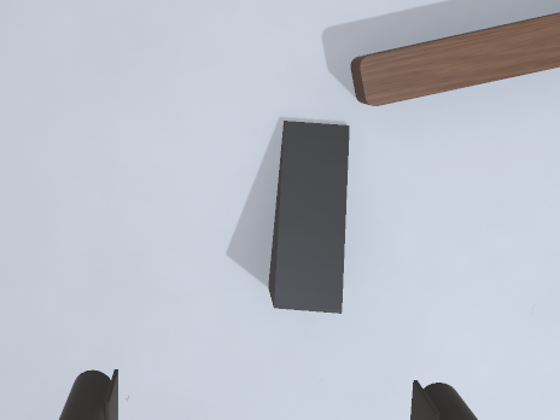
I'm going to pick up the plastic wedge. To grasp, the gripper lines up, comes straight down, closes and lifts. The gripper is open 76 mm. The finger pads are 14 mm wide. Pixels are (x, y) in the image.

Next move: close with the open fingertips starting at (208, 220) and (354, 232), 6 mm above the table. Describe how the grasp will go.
It's held firmly, and lifts cleanly.
